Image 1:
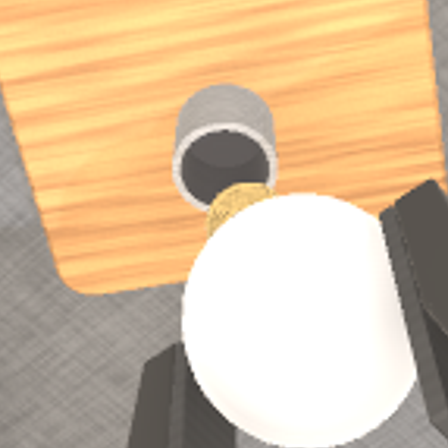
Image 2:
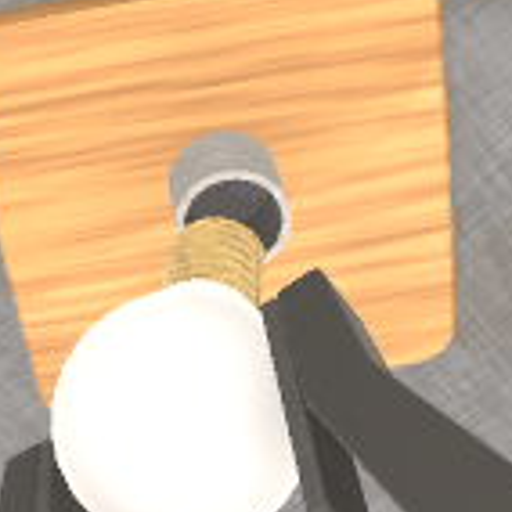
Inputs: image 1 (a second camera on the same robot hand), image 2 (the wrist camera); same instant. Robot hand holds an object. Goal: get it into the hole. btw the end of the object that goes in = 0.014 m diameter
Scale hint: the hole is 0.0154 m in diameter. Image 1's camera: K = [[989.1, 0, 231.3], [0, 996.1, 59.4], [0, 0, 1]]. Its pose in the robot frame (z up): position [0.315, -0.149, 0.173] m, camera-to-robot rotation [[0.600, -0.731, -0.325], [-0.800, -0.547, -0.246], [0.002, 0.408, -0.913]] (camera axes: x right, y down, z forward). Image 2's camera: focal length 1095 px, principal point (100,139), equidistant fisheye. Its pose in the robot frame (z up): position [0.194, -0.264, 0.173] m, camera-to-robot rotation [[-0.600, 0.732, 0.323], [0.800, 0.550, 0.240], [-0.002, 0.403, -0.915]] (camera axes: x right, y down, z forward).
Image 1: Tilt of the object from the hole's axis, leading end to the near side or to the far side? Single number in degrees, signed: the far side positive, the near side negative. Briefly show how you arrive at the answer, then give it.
Leading end at (246,221)
30 mm back along its center line: (298,309)
If it were straight, that would be at (249,347)
The difference has a component of 31.5 px to the near side
At about 6.1 px/mm, that's 31.5 / 6.1 = 5.2 mm
Its back end leans asin(5.2 / 30) = 10° that way, so its leading end points to the far side
Answer: 10
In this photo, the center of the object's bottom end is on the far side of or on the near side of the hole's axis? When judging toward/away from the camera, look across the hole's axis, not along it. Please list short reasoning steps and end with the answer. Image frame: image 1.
Image 1: leading end at (246,221), hole at (224,169)
Image 2: leading end at (219,253), hole at (233,224)
Let g be the gap along the axis, d the offset away from image 1's camera, and s the offset to the right in image 1
s ≈ 3.4 mm
In image 1 it looks 8.1 mm out along the axis: 0.51 g + 0.86 d - 0.02 s = 8.1
In image 2 it looks 3.7 mm out along the axis: 0.48 g - 0.85 d - 0.21 s = 3.7
Solving: g = 12.7 mm, d = 2.0 mm
Answer: Far side
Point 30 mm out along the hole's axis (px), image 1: (224,276)
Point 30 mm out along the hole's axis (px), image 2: (257,332)
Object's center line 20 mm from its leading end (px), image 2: (198,350)
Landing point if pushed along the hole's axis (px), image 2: (211,212)
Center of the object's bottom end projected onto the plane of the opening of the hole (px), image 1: (244,179)
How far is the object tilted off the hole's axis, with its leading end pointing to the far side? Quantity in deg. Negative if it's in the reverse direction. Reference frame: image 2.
-7
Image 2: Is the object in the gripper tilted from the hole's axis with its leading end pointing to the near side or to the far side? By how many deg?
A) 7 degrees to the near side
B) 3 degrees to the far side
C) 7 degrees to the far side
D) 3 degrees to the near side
A
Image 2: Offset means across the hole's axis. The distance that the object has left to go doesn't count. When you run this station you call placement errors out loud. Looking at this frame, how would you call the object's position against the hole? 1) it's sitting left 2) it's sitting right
1
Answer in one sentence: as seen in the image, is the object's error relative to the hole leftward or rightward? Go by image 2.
Its error is leftward.
